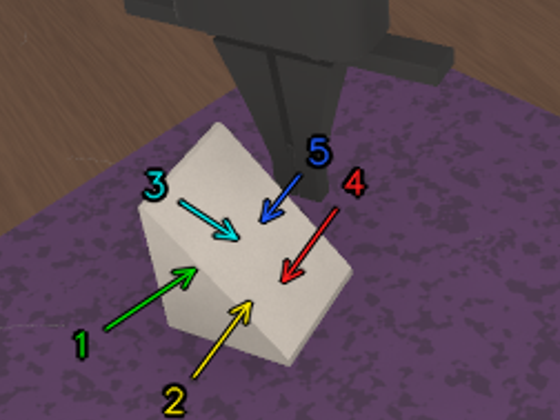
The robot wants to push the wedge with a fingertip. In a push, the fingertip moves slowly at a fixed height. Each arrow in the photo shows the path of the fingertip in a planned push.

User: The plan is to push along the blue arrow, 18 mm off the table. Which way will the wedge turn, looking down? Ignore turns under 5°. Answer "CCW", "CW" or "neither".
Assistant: neither
